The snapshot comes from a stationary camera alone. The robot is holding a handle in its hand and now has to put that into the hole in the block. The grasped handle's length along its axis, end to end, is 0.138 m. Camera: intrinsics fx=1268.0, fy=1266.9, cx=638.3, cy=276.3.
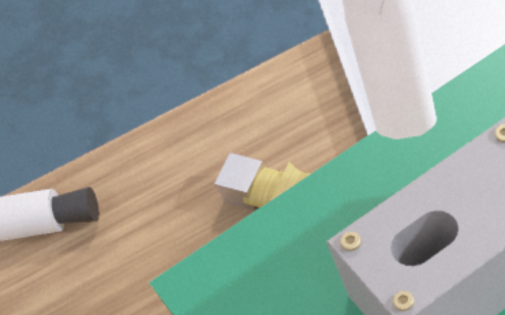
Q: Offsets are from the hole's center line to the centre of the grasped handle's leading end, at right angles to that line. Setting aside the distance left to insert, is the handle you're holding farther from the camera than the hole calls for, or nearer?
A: Nearer
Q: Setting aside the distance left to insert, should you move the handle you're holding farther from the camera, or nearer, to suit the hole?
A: Farther
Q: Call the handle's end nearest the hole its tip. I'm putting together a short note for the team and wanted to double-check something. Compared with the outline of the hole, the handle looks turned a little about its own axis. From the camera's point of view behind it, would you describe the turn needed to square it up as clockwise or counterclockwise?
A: Counterclockwise
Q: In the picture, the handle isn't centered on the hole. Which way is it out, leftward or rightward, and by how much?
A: Rightward, 2.6 mm
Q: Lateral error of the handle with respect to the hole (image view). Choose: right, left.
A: Right
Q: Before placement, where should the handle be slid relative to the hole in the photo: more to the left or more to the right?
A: It should be slid more to the left.
